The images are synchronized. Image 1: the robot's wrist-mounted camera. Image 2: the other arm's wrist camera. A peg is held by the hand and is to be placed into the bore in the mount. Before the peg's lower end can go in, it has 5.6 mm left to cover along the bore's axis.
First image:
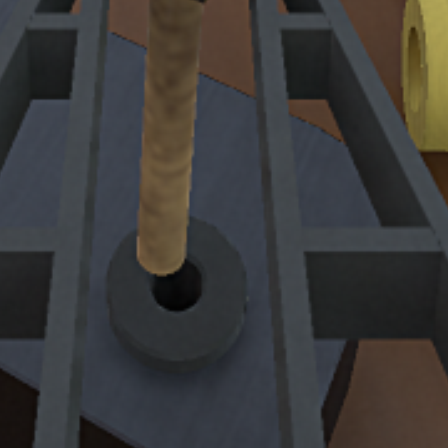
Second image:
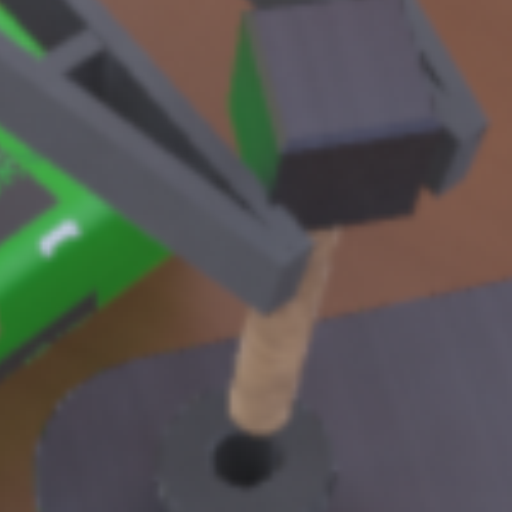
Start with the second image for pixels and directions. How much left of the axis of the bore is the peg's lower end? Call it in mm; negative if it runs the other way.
-1

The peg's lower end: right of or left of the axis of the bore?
right

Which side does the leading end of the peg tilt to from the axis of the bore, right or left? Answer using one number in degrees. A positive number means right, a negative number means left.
-6

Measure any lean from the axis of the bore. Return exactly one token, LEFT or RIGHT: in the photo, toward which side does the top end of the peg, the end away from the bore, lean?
RIGHT

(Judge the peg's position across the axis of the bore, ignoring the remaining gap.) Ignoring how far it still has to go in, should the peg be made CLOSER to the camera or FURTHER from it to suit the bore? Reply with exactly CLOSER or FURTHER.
CLOSER

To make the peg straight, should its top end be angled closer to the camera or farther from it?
It should be angled farther from the camera.
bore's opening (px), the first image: (176, 282)
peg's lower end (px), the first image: (161, 252)
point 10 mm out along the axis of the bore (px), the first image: (179, 228)
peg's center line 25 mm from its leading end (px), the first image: (172, 51)
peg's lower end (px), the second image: (259, 404)
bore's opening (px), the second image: (245, 456)
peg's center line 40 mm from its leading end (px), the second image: (327, 126)
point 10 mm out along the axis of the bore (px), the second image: (243, 384)
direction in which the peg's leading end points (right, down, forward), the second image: [-0.10, 0.39, 0.92]
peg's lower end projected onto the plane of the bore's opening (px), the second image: (260, 444)
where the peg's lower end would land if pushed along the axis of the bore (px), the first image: (160, 282)
